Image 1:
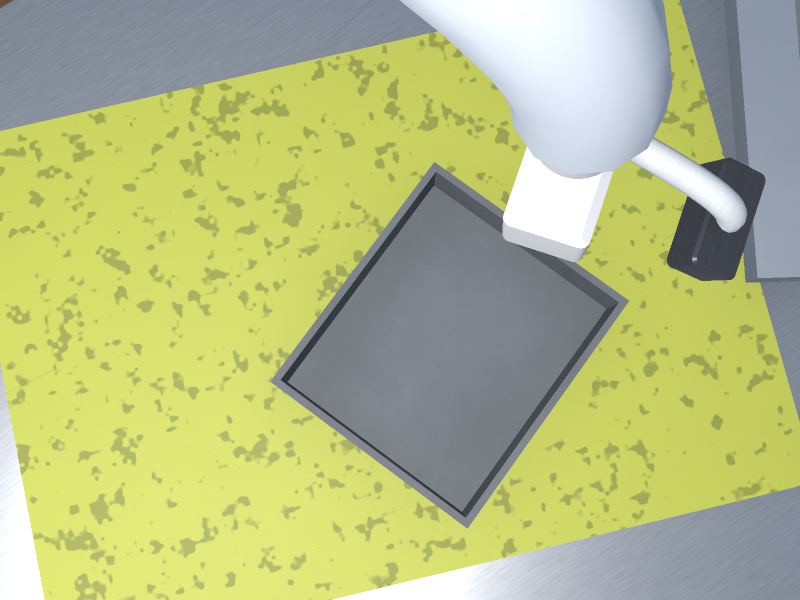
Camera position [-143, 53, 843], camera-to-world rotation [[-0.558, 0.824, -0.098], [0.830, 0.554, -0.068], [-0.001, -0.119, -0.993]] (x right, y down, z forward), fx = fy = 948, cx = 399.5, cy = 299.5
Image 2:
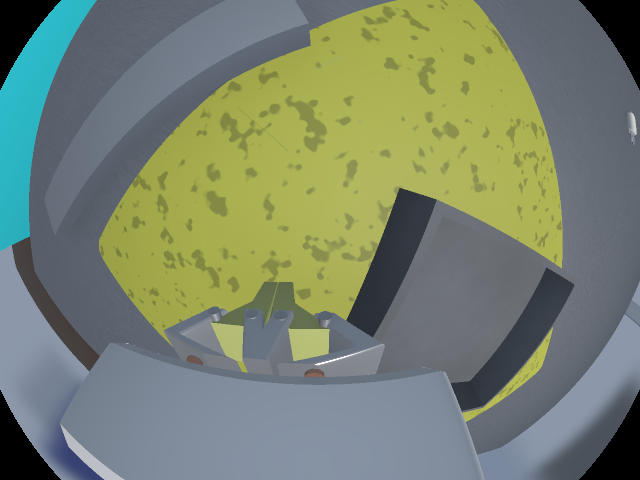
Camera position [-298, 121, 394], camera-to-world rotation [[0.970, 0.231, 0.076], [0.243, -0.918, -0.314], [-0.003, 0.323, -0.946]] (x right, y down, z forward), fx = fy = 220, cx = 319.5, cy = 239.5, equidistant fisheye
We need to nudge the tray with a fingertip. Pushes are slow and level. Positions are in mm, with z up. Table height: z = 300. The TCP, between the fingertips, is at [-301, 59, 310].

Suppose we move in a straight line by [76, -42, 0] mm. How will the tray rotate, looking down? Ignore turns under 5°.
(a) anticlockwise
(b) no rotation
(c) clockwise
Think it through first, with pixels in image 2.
The push goes from [281, 302] to [391, 372].
In image 2, it goes mostly right.
The center of mass is at [462, 335].
The push's line passes below the center of mass.
Pushing right, below the center of mass, turns it counterclockwise.
Answer: a
